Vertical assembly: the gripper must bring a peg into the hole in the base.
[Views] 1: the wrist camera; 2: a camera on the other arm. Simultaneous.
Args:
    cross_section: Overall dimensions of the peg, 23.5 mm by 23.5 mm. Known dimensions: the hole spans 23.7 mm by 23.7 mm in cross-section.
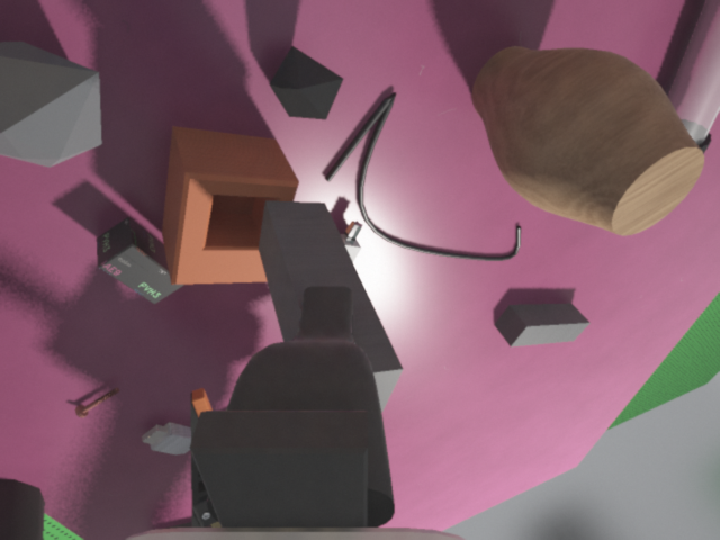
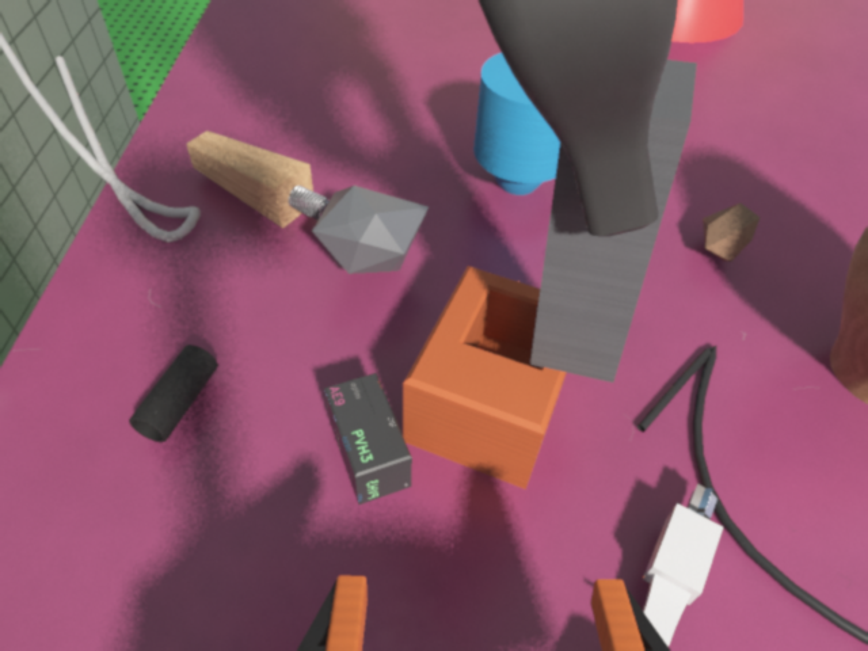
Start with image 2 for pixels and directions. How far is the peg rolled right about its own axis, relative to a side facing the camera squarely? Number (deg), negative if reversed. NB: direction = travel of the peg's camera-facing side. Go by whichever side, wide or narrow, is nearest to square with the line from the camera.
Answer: 0
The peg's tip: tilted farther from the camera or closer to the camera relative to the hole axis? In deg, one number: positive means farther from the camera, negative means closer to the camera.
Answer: 0
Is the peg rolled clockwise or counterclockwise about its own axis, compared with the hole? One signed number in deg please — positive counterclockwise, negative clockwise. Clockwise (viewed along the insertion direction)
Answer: +5
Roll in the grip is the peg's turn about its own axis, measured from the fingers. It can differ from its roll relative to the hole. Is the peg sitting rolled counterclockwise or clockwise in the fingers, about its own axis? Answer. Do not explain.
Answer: Clockwise
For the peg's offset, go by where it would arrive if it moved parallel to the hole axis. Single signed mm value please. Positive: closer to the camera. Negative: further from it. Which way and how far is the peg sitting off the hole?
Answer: 1.1
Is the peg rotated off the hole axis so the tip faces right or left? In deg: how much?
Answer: Right, 4°
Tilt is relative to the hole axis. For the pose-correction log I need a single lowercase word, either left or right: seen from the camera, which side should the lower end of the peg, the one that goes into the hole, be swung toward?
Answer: left
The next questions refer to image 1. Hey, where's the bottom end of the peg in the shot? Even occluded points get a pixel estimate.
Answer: (291, 226)
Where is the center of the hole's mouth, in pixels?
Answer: (241, 224)
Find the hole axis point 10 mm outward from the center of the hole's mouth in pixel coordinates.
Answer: (247, 240)
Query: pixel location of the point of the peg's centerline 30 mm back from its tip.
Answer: (309, 277)
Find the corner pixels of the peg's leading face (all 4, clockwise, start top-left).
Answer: (265, 200), (325, 202), (313, 248), (258, 249)
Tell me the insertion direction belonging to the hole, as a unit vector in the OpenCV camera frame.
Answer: [-0.38, -0.66, 0.64]
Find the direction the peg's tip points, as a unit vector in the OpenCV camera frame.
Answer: [-0.32, -0.67, 0.68]
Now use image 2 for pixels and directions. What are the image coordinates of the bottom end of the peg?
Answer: (578, 342)
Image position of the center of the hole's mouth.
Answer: (513, 325)
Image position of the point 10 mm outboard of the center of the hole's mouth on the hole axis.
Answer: (518, 303)
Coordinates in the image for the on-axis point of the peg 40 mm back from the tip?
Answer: (600, 239)
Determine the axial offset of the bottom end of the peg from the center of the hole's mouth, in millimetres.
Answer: 1.1 mm
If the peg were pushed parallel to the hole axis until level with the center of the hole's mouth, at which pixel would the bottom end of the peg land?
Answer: (577, 345)
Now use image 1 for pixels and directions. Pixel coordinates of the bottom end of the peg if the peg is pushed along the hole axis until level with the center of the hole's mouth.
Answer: (290, 224)
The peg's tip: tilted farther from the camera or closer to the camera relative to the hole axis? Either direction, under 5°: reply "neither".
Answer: neither
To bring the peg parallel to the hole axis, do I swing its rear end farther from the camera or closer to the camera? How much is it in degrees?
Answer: Farther, 2°
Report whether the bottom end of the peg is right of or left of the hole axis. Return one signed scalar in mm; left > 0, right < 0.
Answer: -17.4
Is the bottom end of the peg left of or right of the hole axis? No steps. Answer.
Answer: Right
